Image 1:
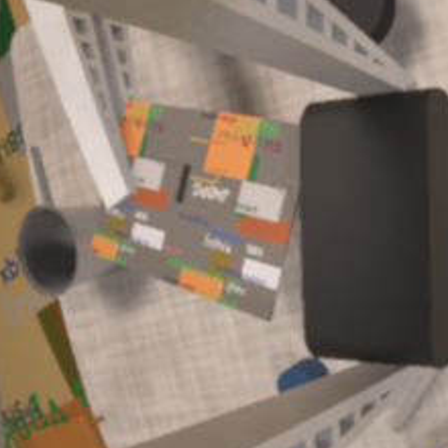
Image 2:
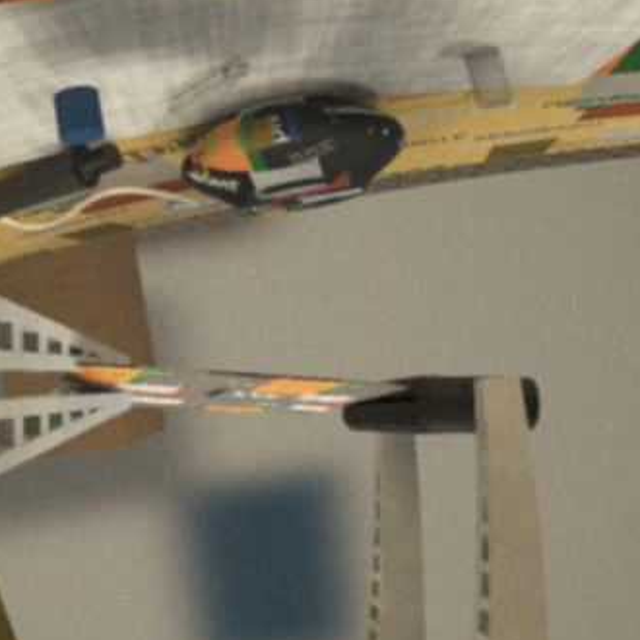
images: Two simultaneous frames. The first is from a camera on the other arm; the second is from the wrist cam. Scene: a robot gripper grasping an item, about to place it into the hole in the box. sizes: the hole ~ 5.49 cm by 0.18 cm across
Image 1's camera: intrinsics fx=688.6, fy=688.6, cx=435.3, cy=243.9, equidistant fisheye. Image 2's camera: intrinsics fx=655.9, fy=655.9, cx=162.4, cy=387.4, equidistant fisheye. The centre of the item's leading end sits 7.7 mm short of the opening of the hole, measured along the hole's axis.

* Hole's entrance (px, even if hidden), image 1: (315, 224)
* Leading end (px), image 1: (292, 224)
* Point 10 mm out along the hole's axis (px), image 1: (285, 225)
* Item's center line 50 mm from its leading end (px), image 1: (171, 193)
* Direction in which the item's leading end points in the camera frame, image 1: [0.87, 0.21, -0.44]
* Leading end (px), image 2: (353, 401)
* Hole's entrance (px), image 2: (377, 400)
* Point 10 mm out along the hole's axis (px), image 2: (346, 401)
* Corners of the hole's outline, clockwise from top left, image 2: (347, 400), (415, 394), (415, 401), (347, 405)
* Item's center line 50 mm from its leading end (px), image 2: (194, 392)
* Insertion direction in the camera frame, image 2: [1.00, 0.00, 0.06]
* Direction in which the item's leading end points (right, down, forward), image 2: [0.96, 0.05, 0.28]
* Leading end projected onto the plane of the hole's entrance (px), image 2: (377, 400)
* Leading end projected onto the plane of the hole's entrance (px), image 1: (315, 223)

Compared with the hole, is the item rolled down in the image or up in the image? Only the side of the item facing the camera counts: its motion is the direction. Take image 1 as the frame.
Up

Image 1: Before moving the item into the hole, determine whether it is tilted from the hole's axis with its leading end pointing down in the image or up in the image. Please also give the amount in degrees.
Down, 13°

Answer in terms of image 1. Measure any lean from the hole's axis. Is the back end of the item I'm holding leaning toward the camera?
No.

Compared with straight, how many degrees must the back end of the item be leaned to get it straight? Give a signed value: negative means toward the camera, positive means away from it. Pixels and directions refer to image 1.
-3°

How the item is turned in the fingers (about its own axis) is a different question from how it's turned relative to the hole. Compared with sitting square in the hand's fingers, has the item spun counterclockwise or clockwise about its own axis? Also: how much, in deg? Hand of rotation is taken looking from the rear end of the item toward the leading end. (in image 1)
Counterclockwise, 10°
